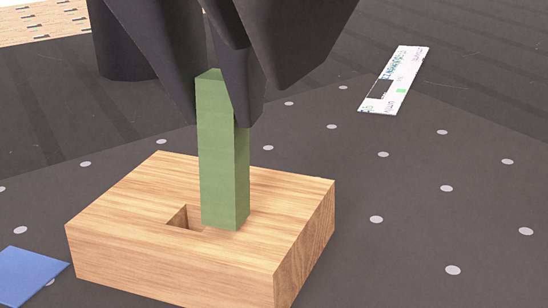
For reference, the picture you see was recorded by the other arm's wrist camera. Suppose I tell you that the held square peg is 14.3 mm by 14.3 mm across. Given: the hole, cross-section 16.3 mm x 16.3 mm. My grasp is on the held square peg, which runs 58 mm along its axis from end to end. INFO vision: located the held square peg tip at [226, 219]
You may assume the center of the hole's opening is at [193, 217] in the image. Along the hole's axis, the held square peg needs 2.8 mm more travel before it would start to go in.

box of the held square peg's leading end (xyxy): [201, 208, 250, 231]
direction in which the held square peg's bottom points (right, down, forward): [-0.01, 0.92, 0.38]
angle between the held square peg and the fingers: 11°
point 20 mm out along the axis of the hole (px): [188, 173]
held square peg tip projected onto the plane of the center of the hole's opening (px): [226, 225]
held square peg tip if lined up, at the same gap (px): [192, 211]

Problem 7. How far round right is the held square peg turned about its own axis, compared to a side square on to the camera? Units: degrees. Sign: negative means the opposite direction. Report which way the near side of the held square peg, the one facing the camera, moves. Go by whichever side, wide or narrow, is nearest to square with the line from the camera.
-25

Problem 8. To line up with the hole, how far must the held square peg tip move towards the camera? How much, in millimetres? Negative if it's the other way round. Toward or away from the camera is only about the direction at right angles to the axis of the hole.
-8

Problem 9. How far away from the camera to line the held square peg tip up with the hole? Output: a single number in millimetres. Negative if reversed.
8

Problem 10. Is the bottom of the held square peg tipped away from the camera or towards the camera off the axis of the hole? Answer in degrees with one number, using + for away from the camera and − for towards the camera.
-4

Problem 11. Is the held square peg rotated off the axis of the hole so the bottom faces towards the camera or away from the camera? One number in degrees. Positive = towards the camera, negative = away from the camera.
4

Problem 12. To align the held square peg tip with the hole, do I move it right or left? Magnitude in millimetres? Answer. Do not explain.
left, 13 mm

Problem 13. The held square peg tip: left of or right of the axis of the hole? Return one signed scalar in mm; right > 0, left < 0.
13

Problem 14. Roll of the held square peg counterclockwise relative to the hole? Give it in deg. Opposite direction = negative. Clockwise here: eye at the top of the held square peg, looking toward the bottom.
3
